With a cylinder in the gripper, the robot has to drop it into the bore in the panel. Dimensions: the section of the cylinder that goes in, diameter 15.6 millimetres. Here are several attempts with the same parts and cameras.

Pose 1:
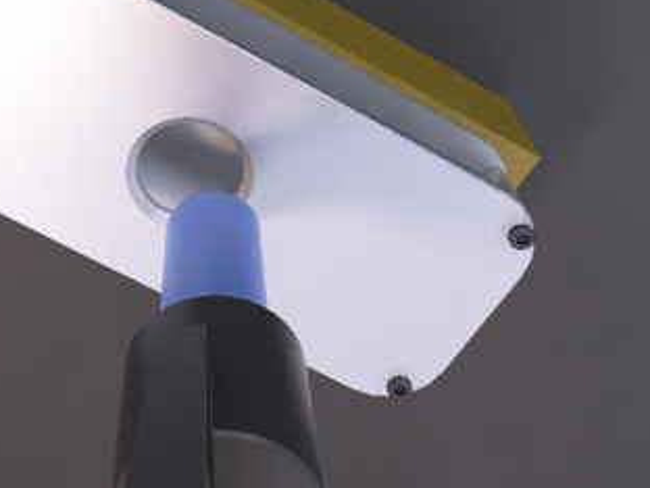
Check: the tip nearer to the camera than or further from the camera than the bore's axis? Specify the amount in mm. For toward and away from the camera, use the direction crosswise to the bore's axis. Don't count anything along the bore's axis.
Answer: Further, 2.7 mm
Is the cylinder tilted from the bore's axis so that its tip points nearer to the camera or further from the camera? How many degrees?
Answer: Further, 1 degree
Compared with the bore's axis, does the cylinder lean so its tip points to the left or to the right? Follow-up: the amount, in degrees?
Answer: Left, 2 degrees
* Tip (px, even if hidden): (212, 227)
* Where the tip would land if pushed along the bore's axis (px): (214, 191)
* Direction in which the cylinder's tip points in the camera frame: [0.00, -0.35, 0.94]

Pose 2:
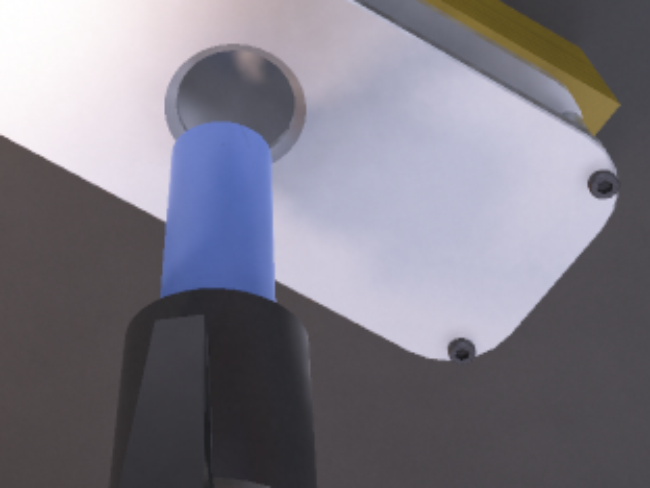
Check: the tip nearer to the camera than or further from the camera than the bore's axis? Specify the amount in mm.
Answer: Further, 5.0 mm
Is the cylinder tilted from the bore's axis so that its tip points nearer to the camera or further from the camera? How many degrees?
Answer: Nearer, 17 degrees
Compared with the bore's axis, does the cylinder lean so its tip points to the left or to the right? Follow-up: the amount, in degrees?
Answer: Left, 4 degrees
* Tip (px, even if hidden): (221, 148)
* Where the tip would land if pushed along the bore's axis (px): (223, 136)
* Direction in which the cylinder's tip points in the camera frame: [0.03, -0.63, 0.78]

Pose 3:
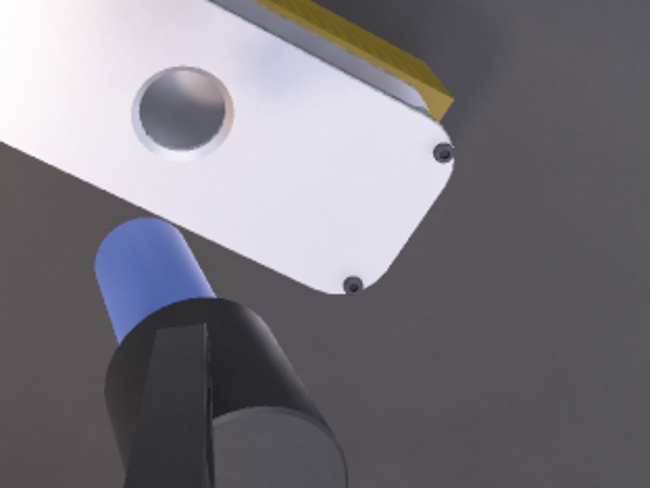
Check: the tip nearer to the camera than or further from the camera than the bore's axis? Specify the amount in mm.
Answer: Further, 0.9 mm
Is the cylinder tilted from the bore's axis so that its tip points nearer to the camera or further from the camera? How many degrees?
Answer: Further, 3 degrees
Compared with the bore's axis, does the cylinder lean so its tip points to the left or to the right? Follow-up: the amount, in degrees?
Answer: Left, 12 degrees
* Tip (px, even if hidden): (139, 255)
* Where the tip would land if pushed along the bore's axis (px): (139, 120)
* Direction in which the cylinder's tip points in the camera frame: [-0.26, -0.25, 0.93]
